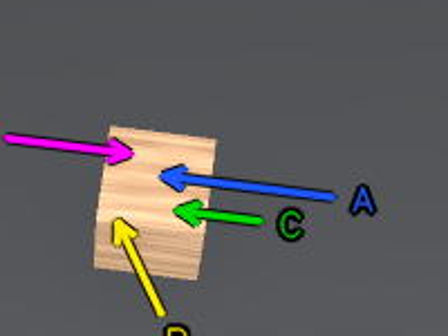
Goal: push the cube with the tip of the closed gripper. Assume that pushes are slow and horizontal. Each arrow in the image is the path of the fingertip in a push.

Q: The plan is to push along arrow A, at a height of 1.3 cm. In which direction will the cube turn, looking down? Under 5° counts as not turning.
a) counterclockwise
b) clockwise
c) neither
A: a

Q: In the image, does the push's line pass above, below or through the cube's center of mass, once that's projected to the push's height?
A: Above it

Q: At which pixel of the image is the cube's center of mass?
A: [154, 204]

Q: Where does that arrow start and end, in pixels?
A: From [331, 197] to [164, 176]
